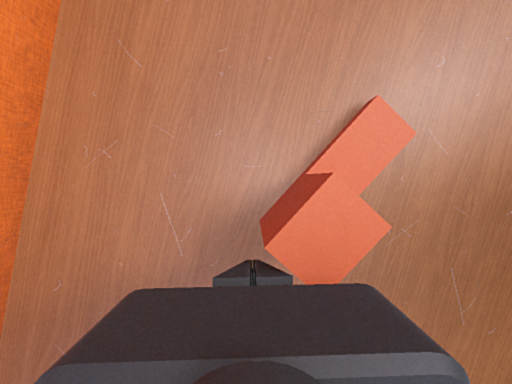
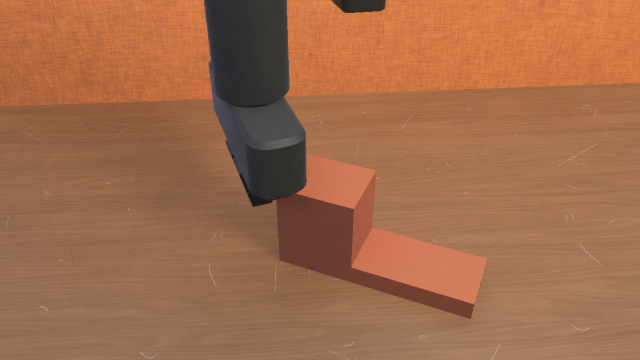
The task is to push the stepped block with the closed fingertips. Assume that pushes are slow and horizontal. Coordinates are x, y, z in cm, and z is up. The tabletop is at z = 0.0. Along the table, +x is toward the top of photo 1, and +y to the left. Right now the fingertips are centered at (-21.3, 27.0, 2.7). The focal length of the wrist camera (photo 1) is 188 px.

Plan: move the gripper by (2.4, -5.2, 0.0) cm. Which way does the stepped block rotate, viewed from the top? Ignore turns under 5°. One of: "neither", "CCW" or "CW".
CCW
